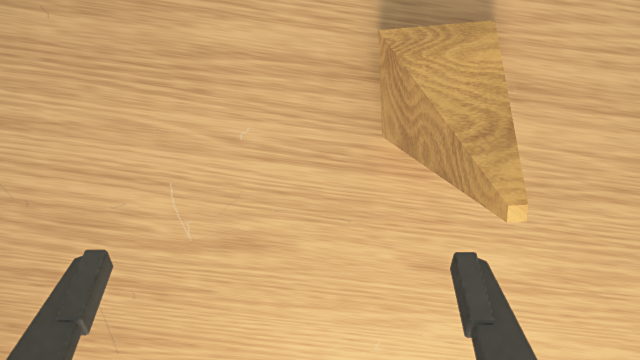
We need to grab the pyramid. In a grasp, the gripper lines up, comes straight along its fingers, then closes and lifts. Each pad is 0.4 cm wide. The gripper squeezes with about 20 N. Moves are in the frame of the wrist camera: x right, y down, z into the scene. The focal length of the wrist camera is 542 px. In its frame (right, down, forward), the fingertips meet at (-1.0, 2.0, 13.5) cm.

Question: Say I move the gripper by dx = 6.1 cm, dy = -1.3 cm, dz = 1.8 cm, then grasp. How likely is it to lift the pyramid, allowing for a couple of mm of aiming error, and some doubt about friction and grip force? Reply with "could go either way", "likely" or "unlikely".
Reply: likely
